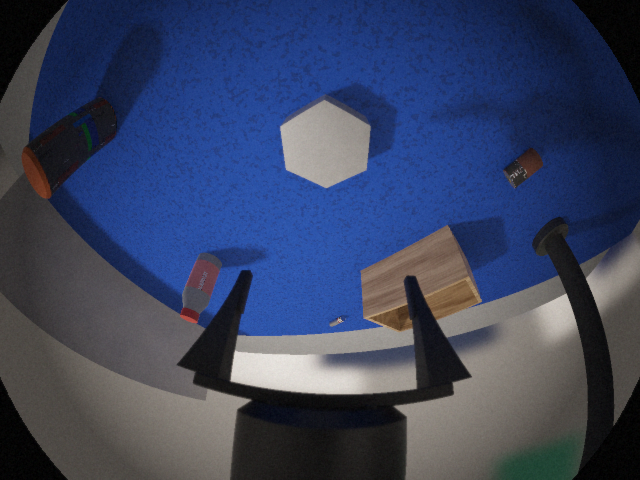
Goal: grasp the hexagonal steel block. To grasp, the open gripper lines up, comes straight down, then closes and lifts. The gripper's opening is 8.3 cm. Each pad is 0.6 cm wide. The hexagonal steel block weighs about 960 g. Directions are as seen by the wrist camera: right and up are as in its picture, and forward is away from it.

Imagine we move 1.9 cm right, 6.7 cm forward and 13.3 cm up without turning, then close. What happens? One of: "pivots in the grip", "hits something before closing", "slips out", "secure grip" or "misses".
hits something before closing

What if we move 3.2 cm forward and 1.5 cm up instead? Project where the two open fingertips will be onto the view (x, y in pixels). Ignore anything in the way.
(265, 244) and (387, 248)

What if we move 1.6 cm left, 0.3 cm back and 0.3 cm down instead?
(223, 277) and (378, 285)
